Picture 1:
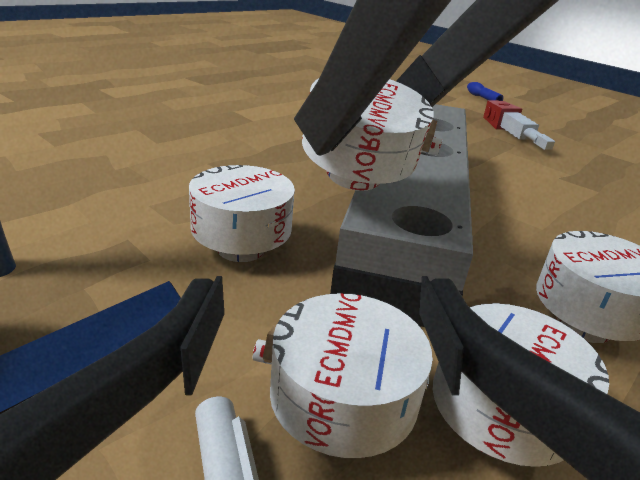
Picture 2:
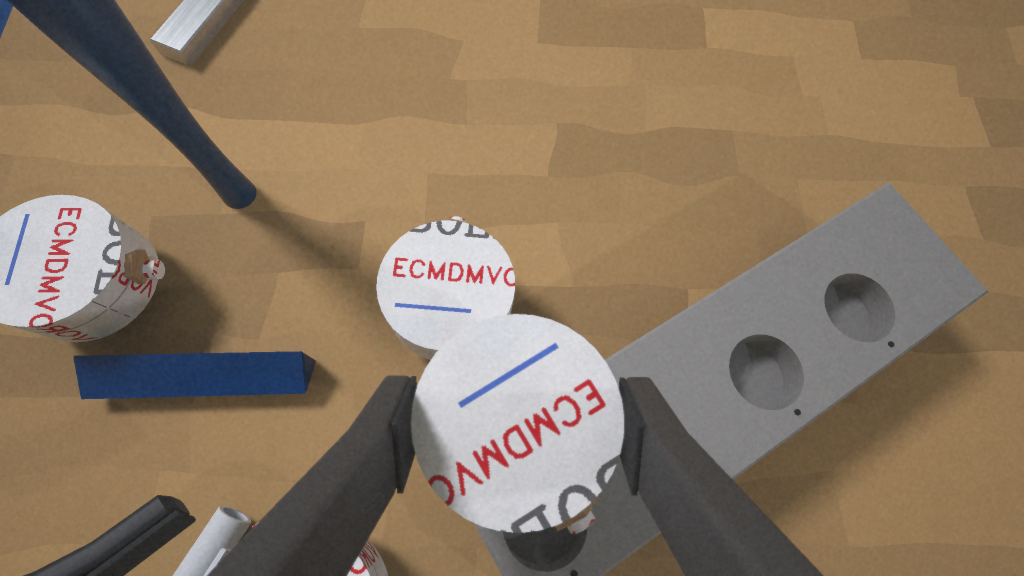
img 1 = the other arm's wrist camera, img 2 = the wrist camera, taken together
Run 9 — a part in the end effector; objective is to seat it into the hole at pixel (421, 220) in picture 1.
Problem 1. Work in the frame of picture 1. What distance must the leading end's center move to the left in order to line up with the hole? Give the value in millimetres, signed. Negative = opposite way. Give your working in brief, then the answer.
Leading end at (353, 174), hole at (421, 220)
Gap along the axis ≈ 10.7 mm
Pushed straight in, it lands at (350, 197)
Its miss has a component of 74.3 px to the left
Scale that way ≈ 2.42 px/mm
Offset = 74.3 / 2.42 = 30.7 mm
Final answer: -30.7
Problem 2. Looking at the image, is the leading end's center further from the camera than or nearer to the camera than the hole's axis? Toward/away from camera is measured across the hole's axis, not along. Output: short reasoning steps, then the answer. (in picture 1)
Leading end at (353, 174), hole at (421, 220)
Gap along the axis ≈ 10.7 mm
Pushed straight in, it lands at (350, 197)
Its miss has a component of 11.1 px further from the camera
Scale that way ≈ 1.09 px/mm
Offset = 11.1 / 1.09 = 10.2 mm
Final answer: further
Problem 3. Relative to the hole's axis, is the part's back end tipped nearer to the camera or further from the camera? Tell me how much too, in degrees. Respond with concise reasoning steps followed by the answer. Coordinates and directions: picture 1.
If it were straight, the part would be seen about 66° from end-on
It's seen about 58° from end-on
Its back end leans 66 - 58 = 8° nearer to the camera, so its leading end points further from the camera
Final answer: nearer, 8°
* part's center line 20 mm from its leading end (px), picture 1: (364, 131)
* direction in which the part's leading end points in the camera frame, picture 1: [-0.17, 0.74, 0.65]
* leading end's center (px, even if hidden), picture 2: (517, 409)
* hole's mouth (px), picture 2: (545, 523)
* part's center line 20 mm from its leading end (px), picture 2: (517, 415)
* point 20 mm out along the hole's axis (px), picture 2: (554, 532)
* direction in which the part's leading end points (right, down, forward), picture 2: [0.01, 0.15, 0.99]
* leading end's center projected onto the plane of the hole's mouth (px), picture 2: (515, 413)
